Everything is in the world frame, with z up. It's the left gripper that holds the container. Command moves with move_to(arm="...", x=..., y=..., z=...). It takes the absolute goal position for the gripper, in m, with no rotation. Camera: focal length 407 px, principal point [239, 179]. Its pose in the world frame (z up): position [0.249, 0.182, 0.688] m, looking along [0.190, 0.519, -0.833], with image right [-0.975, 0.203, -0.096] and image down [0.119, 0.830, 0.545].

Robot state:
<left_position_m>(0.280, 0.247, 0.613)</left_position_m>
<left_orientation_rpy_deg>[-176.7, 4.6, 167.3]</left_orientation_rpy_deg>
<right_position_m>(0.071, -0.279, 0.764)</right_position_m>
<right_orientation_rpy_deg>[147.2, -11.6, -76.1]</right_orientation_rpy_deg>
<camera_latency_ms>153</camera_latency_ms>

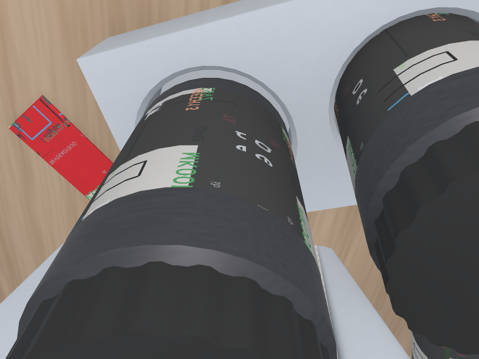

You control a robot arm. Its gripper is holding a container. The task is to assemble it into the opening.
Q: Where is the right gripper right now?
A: (0.071, -0.279, 0.764)
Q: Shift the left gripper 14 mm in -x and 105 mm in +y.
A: move_to(arm="left", x=0.266, y=0.352, z=0.613)
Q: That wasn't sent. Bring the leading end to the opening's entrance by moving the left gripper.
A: move_to(arm="left", x=0.280, y=0.247, z=0.610)
